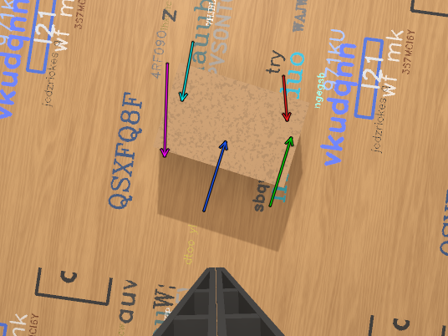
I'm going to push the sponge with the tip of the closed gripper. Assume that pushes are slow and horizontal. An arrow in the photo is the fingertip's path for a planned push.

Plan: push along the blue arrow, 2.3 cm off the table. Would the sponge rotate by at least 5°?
No
